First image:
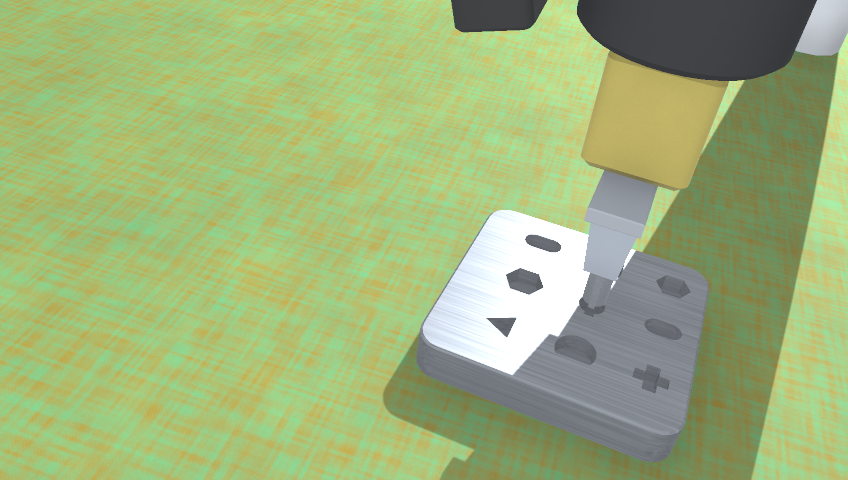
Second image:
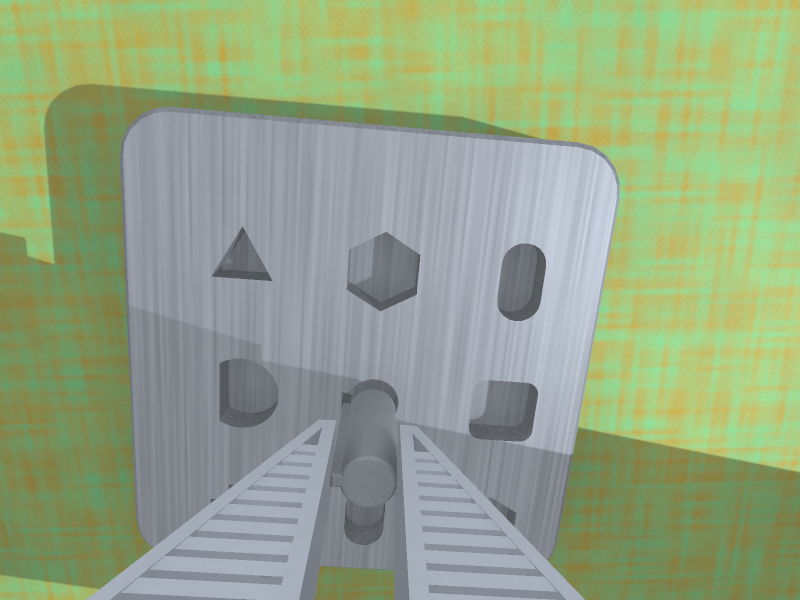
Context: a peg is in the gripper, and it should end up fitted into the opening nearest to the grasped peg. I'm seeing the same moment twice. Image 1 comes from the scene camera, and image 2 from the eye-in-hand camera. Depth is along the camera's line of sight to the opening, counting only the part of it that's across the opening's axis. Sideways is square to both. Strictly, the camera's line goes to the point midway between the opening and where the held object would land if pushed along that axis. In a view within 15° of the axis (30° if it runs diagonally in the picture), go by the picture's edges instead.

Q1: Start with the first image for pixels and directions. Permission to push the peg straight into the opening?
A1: Yes. It's lined up and straight, so slide it straight in.
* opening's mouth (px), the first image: (592, 304)
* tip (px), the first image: (594, 299)
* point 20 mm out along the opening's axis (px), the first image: (602, 272)
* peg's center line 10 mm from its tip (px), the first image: (599, 283)
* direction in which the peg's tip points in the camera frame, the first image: [-0.10, 0.77, 0.63]
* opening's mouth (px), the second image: (373, 402)
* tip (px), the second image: (372, 409)
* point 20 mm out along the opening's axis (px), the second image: (370, 443)
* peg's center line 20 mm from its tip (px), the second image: (370, 452)
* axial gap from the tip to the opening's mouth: 4 mm
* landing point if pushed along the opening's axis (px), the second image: (373, 402)
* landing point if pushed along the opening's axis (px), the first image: (592, 304)
